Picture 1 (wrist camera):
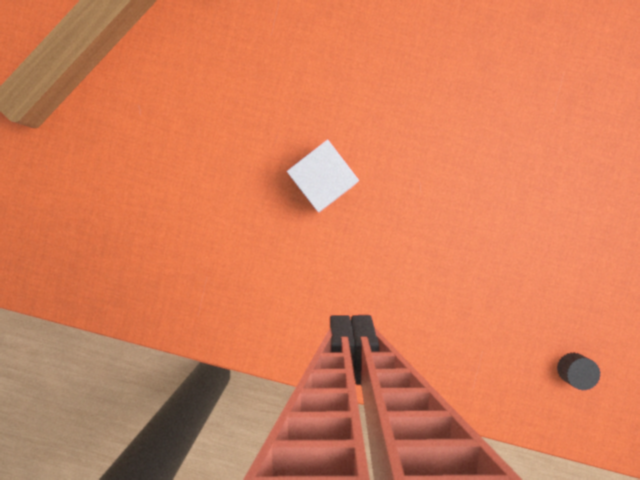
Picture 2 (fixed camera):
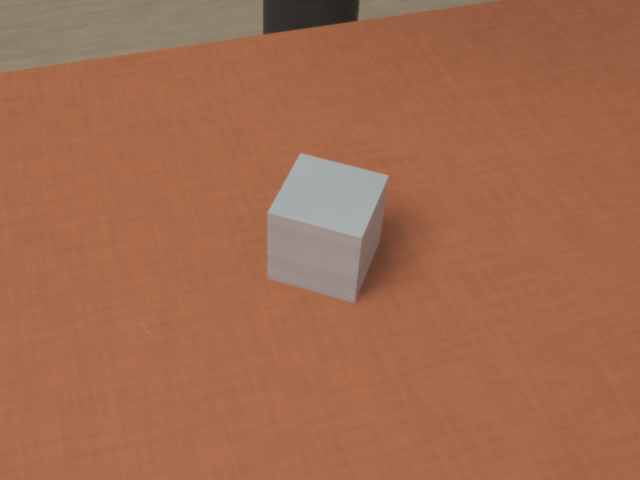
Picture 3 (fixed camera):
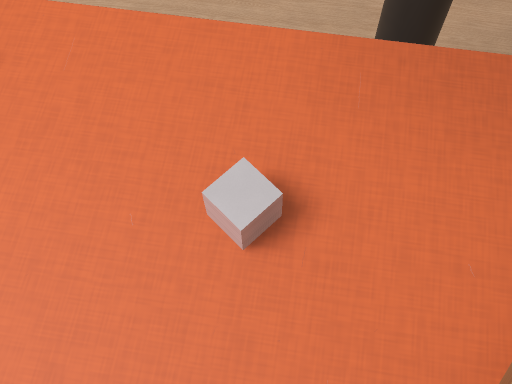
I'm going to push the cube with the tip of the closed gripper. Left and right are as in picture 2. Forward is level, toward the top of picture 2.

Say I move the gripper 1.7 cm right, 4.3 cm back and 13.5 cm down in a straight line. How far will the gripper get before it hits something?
All the way
